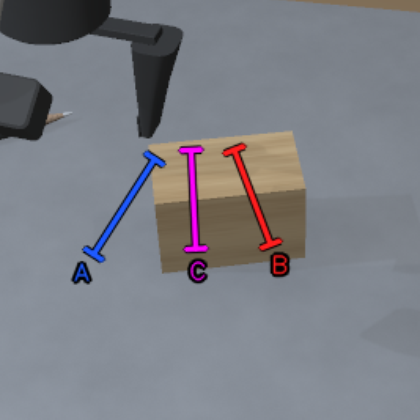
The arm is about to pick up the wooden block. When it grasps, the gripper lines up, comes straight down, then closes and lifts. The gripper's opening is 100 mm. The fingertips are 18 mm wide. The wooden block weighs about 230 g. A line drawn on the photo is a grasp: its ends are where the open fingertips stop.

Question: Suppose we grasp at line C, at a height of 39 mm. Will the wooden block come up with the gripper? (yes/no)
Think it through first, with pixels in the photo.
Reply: Open fingertips: (191, 150) and (195, 248)
Way in: clear.
The fingers overlap it by 25 mm from their tips.
Width at the pads: 61 mm
Once gripped, the pads press on it head-on.
Weight: about 230 g
Center of mass: (227, 201), 23 mm horizontally from the middle of where it's gripped
The pads can hold that.
Answer: yes
